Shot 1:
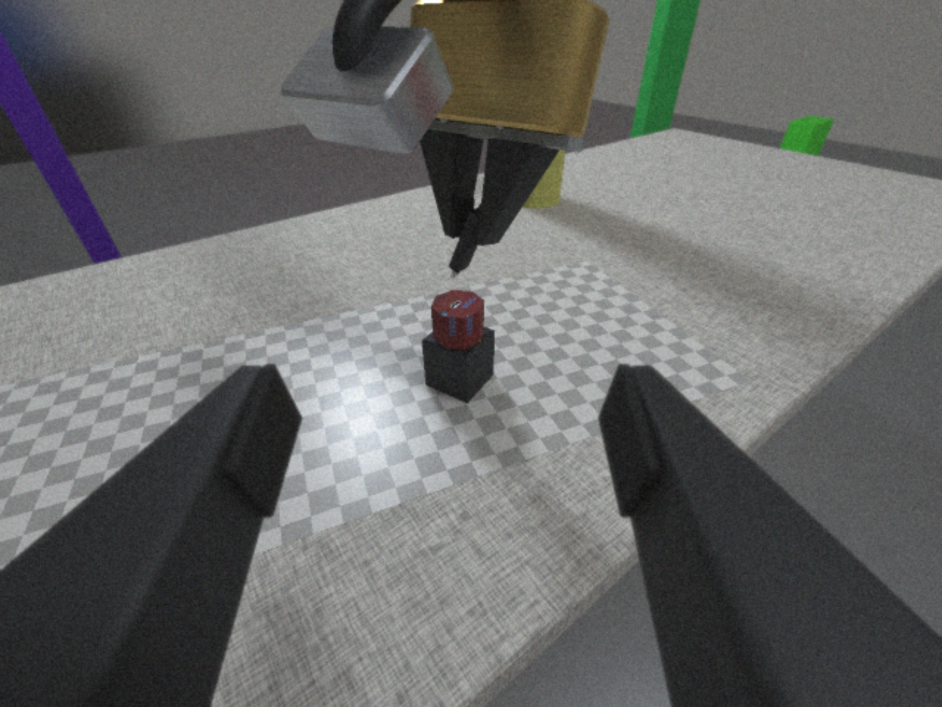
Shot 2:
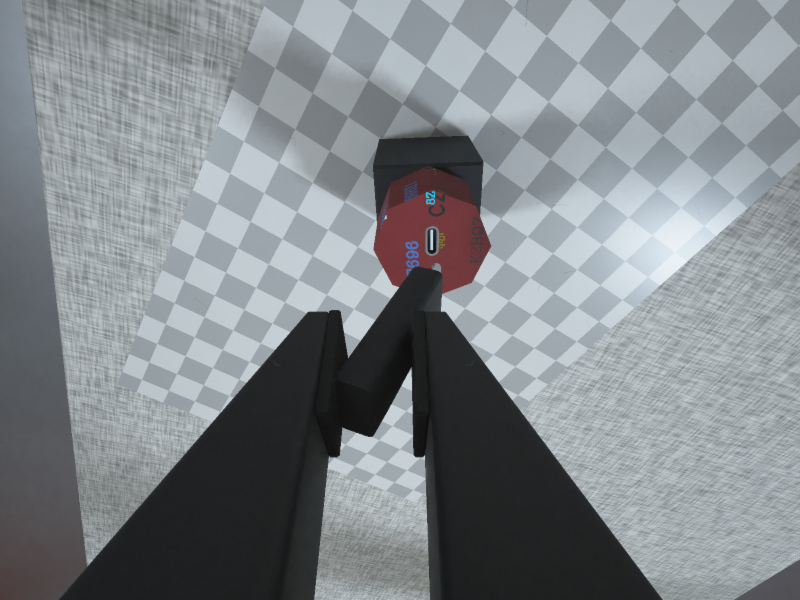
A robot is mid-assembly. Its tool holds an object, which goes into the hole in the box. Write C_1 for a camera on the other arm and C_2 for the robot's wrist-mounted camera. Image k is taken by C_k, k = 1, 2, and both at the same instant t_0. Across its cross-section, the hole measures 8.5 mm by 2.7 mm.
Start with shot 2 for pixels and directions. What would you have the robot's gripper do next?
Swing the object's back end 22 deg right, pivoting on its tip. Turn it 2 deg counterclockwise, as seen from its back end. Then guide it straight in.
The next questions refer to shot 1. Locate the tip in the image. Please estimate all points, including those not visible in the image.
[454, 275]
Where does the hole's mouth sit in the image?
[455, 304]
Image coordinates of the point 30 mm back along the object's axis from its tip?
[470, 236]
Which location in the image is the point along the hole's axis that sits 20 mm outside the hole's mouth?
[454, 277]
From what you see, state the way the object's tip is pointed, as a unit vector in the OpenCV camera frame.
[-0.34, 0.64, 0.69]
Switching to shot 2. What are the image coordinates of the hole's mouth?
[432, 241]
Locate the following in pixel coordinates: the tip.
[436, 276]
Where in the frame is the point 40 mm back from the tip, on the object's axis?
[370, 382]
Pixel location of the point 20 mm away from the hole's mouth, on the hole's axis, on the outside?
[436, 272]
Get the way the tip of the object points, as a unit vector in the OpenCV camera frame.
[0.38, -0.56, 0.74]
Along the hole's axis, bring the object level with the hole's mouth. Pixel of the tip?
[432, 241]
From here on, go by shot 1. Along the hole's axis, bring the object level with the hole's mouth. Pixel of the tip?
[455, 304]
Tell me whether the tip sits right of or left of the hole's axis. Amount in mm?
0 mm
